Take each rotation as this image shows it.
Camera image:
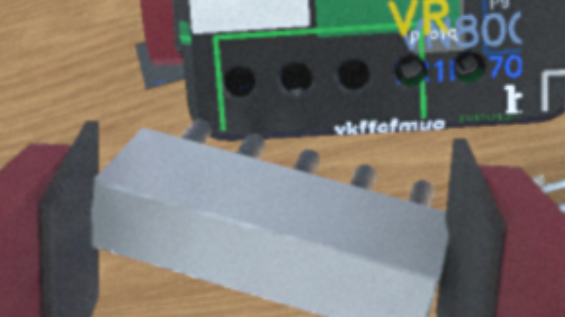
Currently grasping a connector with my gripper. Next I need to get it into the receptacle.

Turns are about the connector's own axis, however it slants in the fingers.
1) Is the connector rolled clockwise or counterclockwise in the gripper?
Clockwise
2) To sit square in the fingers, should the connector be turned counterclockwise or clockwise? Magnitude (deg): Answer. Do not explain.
Counterclockwise, 8 degrees
